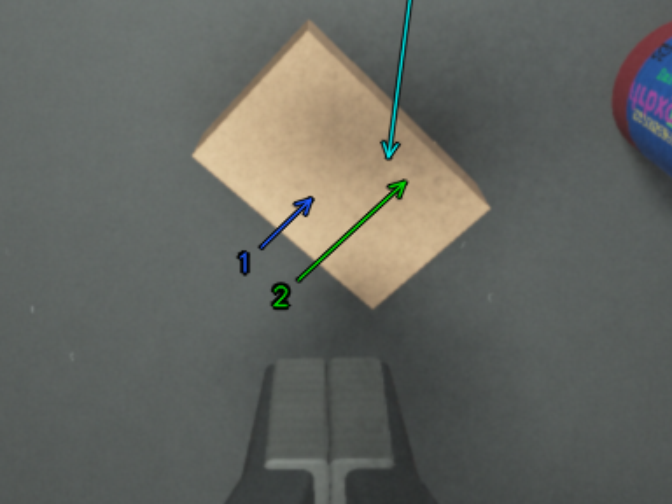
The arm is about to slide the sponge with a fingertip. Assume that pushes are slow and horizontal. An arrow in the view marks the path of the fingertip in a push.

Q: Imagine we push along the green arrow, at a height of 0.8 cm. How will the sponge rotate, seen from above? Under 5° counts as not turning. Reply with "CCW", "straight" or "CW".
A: CCW
